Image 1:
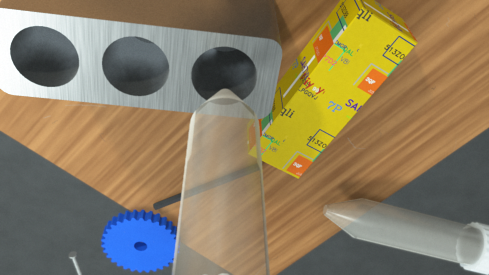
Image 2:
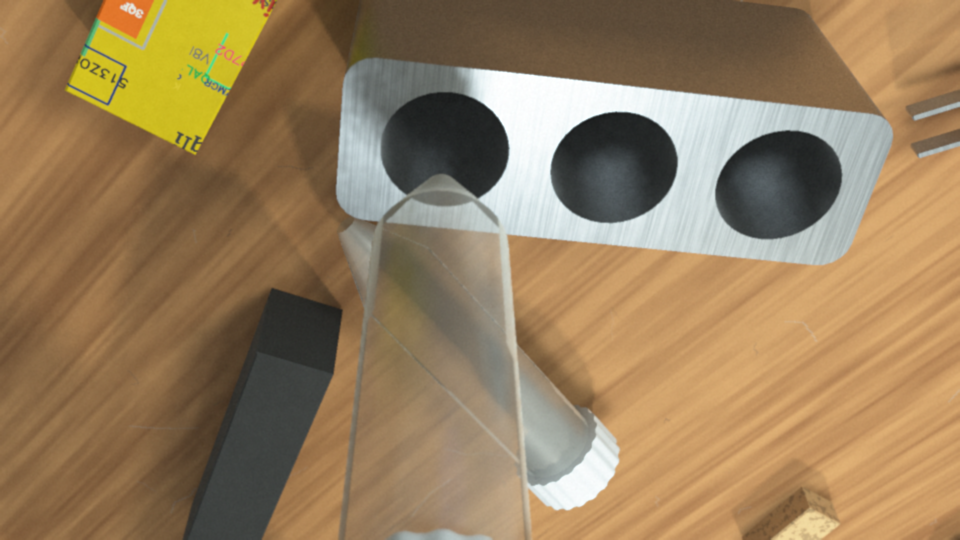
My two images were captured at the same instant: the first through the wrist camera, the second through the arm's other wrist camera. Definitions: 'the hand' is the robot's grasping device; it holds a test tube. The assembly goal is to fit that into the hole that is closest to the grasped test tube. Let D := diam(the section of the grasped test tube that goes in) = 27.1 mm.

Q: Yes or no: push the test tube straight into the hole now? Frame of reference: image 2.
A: Yes. It's lined up and straight, so push it straight in.

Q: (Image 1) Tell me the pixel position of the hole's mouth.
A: (224, 76)

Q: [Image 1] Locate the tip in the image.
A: (225, 95)

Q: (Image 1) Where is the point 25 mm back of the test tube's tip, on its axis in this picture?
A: (224, 128)

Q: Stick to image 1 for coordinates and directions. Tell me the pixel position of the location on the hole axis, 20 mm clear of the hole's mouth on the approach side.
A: (223, 99)

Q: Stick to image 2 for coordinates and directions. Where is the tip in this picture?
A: (441, 187)

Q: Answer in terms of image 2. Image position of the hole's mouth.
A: (445, 151)

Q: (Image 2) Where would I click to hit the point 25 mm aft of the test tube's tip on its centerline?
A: (440, 251)

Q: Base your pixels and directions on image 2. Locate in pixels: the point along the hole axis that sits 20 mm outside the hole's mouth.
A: (444, 195)

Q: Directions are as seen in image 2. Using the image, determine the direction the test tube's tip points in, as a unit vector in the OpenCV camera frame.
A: [-0.01, -0.58, 0.82]

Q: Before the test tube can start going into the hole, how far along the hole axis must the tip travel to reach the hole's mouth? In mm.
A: 17 mm

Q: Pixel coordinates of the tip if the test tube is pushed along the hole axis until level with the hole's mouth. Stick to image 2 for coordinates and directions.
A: (441, 151)

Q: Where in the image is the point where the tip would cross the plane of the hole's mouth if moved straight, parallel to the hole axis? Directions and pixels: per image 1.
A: (225, 76)

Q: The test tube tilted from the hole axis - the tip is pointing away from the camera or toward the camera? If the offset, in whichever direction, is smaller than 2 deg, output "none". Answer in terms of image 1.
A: none
